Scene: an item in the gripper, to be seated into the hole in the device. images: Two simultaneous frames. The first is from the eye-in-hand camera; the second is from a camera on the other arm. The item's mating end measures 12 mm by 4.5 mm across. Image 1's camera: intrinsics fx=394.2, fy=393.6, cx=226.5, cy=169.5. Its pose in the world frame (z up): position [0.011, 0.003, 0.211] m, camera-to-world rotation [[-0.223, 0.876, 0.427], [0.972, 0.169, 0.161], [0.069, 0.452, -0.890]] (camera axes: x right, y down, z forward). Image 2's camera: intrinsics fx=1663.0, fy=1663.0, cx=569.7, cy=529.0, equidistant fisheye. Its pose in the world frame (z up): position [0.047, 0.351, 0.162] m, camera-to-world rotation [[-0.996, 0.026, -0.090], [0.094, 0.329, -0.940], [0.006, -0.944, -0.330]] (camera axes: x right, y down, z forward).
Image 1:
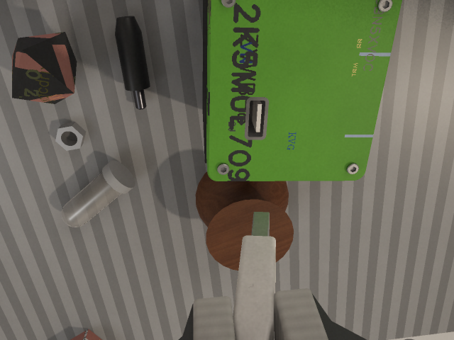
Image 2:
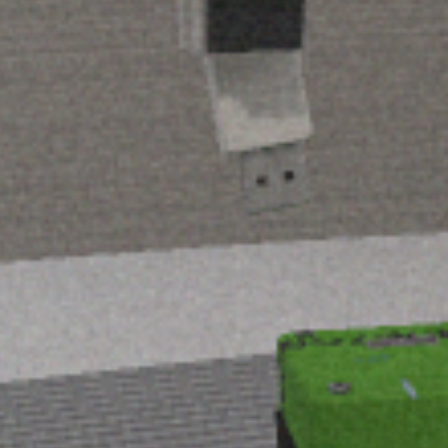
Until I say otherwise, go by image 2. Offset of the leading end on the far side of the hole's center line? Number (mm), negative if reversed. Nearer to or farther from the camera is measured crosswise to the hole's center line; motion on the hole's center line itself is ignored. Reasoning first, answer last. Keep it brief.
Image 2: leading end at [279, 208], hole at [402, 341]
Image 1: leading end at [261, 227], hole at [256, 119]
Let g be the gap along the axis, d the offset away from image 2's camera, and s the offset to the right in image 2
s ≈ -23.2 mm
In image 2 it looks 26.1 mm out along the axis: 0.98 g + 0.22 d + 0.01 s = 26.1
In image 1 it looks -10.3 mm across the axis (right is positive): -0.84 d + 0.54 s = -10.3
Solving: g = 27.5 mm, d = -2.7 mm
Final answer: -2.7
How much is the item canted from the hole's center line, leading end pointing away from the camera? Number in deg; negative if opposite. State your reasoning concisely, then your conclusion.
If it were straight, the item would be seen about 82° from end-on
It's seen about 92° from end-on
Its back end leans 92 - 82 = 10° farther from the camera, so its leading end points closer to the camera
Final answer: -10
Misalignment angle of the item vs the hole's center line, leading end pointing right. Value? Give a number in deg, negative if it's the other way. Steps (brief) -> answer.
Leading end at [279, 208]
20 mm back along its center line: [259, 106]
If it were straight, that would be at [276, 104]
The difference has a component of 17.2 px left
At about 5.25 px/mm, that's 17.2 / 5.25 = 3.3 mm
Its back end leans asin(3.3 / 20) = 9° that way, so its leading end points right
Final answer: 9
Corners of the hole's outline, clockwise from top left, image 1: [249, 100], [265, 100], [262, 136], [247, 136]
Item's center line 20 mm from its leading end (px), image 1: [257, 281]
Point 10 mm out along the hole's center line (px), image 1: [260, 130]
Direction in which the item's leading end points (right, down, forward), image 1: [0.12, -0.56, 0.82]
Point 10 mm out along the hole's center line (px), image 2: [401, 292]
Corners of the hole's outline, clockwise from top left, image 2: [368, 341], [430, 337], [436, 342], [373, 346]
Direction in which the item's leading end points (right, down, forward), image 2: [0.18, 0.97, 0.19]
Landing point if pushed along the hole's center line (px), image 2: [283, 349]
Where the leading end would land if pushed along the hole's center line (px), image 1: [250, 181]
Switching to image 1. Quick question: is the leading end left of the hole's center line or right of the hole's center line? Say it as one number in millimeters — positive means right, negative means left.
-8.4
